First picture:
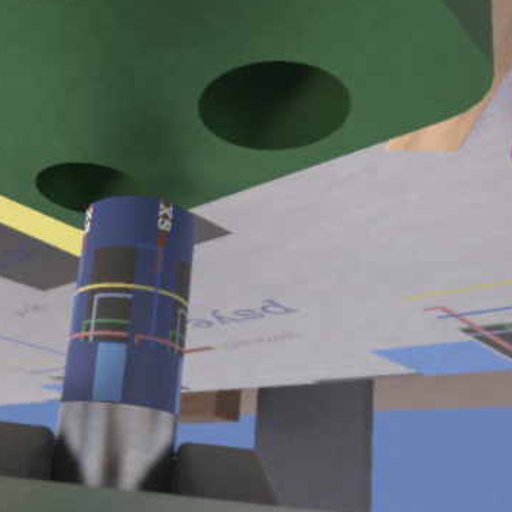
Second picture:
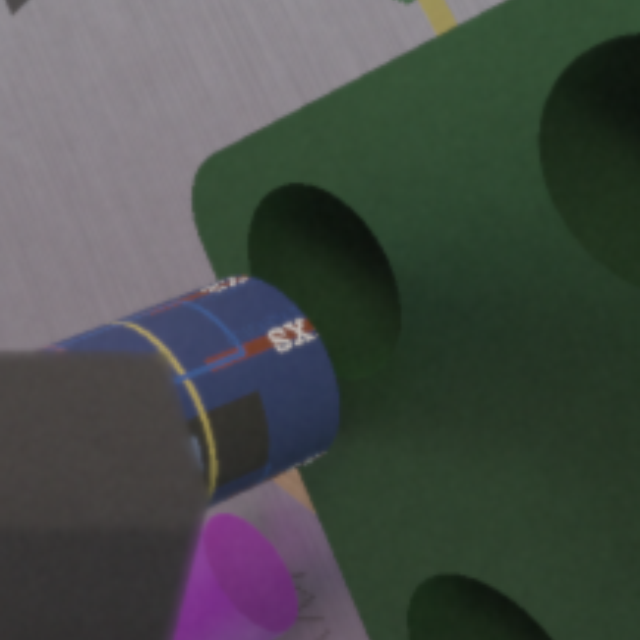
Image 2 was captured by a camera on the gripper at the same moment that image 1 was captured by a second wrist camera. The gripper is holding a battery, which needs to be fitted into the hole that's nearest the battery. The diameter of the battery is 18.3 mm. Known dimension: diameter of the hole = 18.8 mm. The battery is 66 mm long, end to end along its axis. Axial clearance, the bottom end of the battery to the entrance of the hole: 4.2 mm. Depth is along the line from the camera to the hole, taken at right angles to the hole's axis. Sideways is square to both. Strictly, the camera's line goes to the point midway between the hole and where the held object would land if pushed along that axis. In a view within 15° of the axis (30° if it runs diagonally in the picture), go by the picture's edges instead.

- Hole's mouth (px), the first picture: (91, 191)
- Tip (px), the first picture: (141, 219)
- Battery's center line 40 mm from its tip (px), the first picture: (113, 462)
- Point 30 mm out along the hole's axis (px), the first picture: (67, 365)
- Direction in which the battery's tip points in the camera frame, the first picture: [0.11, -0.97, 0.24]
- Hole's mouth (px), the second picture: (319, 280)
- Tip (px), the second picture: (269, 367)
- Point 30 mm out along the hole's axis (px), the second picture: (51, 385)
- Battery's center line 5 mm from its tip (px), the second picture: (228, 384)
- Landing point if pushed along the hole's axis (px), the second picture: (302, 353)
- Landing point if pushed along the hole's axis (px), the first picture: (143, 196)

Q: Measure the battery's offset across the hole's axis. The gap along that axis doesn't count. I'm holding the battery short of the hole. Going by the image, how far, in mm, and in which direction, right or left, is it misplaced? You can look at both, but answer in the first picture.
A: 8.9 mm, right

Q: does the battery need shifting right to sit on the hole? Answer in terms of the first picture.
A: no

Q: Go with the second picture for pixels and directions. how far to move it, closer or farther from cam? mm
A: closer, 6.9 mm

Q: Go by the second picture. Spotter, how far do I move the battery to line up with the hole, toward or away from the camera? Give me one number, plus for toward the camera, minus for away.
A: +6.9 mm
